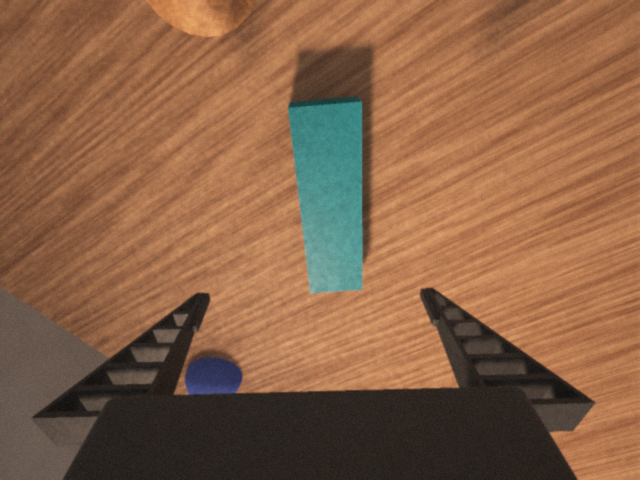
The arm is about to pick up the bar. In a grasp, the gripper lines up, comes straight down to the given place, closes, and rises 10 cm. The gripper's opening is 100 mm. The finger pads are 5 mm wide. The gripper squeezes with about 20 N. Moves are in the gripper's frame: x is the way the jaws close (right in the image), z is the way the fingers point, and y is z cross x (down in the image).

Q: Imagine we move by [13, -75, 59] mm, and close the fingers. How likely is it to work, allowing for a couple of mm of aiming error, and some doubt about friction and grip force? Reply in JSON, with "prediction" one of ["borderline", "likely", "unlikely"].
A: {"prediction": "borderline"}
